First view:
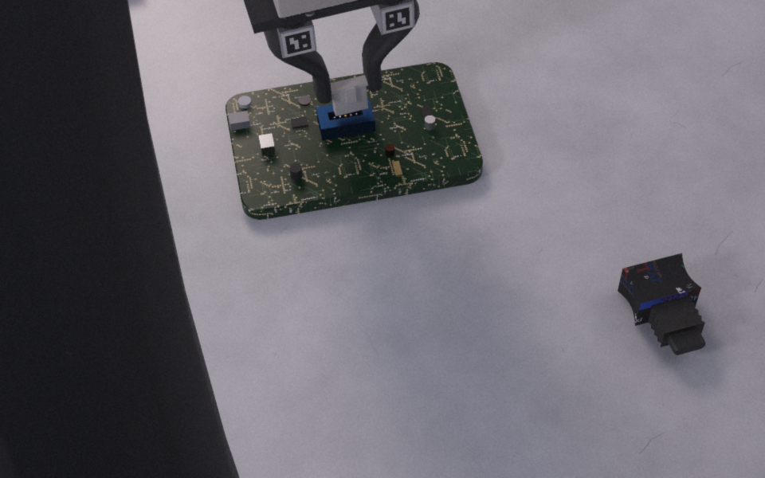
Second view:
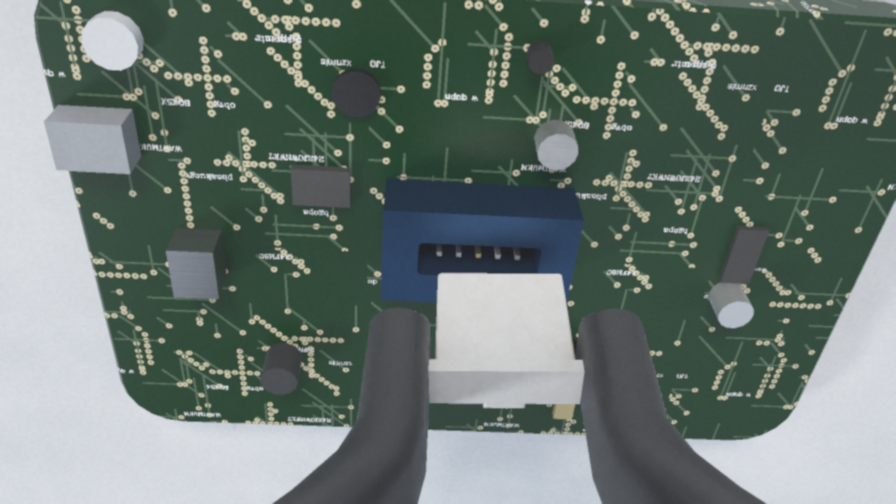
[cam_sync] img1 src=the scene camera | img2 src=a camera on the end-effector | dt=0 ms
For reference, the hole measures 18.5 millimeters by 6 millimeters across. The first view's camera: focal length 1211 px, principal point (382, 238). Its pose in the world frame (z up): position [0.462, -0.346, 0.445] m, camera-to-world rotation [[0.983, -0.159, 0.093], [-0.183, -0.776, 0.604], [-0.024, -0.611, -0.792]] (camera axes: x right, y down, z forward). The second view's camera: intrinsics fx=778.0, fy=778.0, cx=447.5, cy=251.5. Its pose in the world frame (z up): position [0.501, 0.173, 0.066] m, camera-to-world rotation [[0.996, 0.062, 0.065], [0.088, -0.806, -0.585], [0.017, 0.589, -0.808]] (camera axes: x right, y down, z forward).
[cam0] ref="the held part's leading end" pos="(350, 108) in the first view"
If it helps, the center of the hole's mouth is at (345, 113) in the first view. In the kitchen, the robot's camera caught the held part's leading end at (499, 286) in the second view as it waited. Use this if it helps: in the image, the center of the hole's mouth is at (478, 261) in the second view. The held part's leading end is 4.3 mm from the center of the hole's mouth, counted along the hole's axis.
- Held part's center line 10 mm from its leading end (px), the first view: (349, 96)
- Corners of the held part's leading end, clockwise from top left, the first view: (333, 109), (365, 101), (368, 108), (335, 116)
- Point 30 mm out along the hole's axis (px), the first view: (342, 73)
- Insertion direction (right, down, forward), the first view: [0.02, 0.61, 0.79]
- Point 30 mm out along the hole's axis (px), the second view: (491, 411)
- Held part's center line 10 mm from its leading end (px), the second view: (502, 333)
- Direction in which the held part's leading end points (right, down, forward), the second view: [0.01, -0.61, 0.79]
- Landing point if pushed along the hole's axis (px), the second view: (497, 269)
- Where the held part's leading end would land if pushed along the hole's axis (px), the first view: (351, 114)
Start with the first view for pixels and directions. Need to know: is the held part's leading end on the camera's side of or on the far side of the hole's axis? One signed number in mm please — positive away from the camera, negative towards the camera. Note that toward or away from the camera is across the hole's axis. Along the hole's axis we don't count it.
-0.9
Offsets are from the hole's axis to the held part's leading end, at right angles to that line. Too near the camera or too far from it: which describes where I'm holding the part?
Too near the camera.
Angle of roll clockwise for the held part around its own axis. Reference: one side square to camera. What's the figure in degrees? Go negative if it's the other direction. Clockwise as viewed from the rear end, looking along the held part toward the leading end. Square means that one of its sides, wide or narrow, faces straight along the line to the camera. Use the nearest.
-11
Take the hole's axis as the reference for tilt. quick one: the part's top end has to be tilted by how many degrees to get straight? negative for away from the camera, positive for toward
-2°
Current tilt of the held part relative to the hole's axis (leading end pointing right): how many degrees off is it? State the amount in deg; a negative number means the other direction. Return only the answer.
1
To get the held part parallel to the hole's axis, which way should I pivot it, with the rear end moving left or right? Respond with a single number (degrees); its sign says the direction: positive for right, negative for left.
1
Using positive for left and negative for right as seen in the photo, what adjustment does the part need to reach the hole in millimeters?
+3.1 mm
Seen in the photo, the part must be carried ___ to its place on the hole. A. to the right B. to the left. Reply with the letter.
B
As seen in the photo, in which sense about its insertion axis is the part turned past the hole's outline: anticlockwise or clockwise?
anticlockwise
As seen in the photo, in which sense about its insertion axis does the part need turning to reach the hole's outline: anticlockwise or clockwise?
clockwise
